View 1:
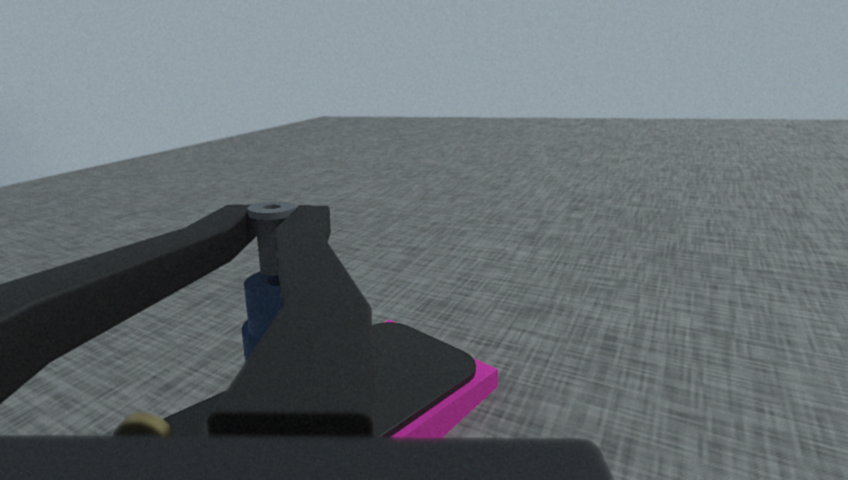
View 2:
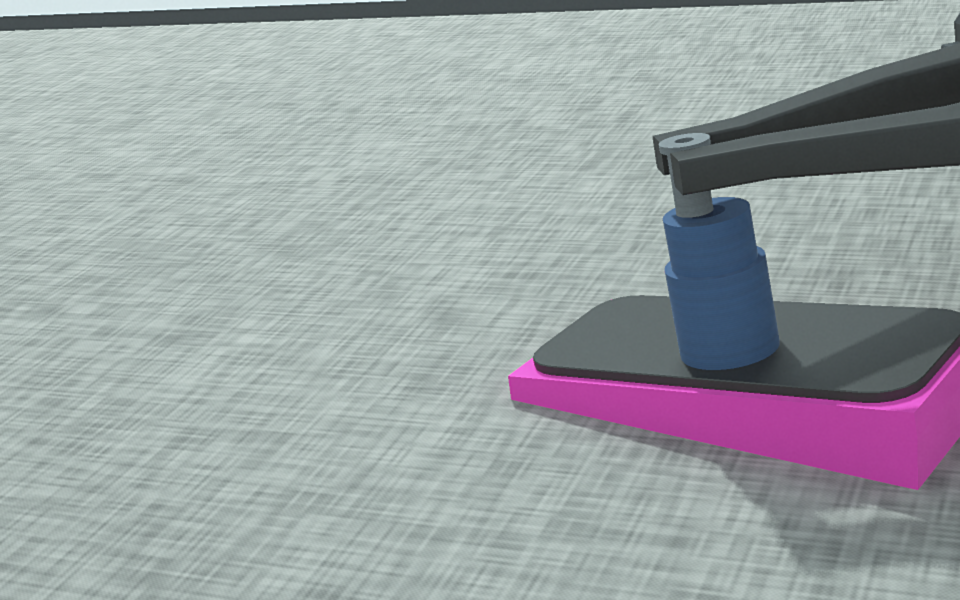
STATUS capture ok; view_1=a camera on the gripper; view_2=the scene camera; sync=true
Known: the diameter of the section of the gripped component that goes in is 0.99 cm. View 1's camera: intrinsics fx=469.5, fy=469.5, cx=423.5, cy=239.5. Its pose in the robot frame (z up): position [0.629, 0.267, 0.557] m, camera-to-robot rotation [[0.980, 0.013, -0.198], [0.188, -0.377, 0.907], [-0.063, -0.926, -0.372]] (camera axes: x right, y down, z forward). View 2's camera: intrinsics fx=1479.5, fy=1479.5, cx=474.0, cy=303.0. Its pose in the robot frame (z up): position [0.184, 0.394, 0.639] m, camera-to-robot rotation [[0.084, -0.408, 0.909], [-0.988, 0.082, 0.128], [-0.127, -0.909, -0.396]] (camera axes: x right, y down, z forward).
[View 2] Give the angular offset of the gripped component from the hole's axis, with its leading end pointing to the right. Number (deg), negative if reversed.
-1
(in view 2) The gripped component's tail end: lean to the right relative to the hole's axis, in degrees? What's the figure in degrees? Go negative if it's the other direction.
1
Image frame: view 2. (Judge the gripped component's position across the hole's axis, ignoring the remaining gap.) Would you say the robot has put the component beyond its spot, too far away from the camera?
No
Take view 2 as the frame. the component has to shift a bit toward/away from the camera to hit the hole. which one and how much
away, 4.0 mm
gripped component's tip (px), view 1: x=277, y=269
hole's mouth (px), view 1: x=285, y=279
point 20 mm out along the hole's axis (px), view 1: x=280, y=214
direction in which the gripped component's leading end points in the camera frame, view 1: [-0.02, 0.95, 0.32]
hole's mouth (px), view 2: x=705, y=211
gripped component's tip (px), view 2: x=694, y=211
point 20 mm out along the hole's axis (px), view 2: x=693, y=140
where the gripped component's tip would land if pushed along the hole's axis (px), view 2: x=695, y=218
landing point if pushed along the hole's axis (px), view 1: x=277, y=275
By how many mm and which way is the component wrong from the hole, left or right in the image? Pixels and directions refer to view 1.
2.1 mm left
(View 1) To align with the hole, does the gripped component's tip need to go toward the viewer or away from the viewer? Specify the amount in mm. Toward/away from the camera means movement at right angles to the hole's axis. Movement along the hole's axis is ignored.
toward, 4.4 mm
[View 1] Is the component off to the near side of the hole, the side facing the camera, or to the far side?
far
